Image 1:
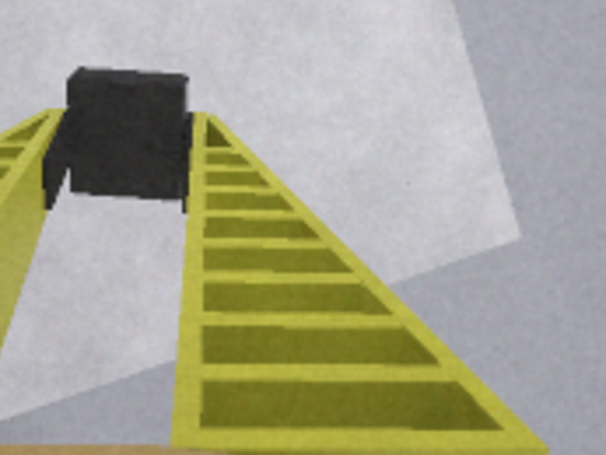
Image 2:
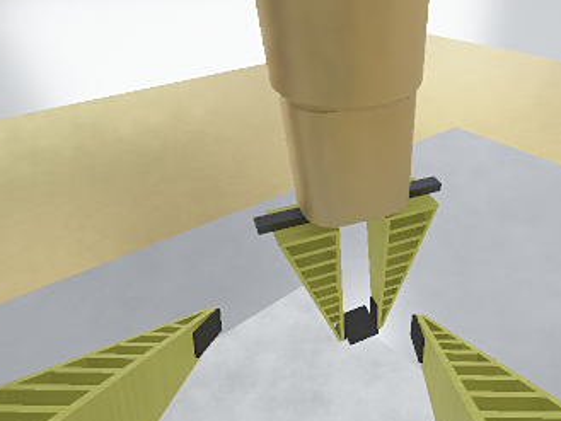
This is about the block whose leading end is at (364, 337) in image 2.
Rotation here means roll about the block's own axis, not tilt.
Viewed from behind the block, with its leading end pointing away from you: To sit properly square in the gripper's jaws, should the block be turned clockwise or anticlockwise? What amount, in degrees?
anticlockwise, 6°

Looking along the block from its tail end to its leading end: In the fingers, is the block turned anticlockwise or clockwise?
clockwise
